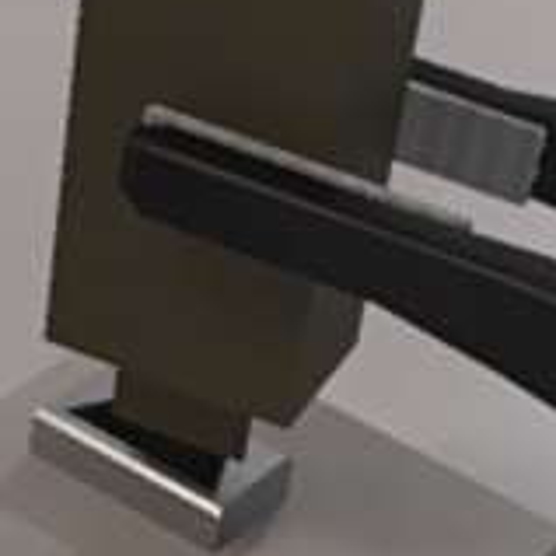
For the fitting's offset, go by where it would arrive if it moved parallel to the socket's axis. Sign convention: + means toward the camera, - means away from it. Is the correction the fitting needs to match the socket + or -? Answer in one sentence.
The correction is -.

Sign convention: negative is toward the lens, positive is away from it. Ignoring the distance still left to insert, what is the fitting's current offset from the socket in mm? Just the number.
-1.6

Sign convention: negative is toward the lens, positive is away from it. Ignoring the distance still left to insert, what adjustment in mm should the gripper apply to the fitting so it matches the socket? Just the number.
1.6

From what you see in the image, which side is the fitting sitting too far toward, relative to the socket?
The right

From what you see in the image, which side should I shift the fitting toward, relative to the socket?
The left

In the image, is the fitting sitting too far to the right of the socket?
Yes

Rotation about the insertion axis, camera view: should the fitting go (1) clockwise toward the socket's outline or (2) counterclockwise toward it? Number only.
1

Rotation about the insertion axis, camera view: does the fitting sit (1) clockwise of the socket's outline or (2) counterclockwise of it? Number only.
2

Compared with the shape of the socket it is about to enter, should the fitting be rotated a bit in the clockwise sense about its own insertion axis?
Yes
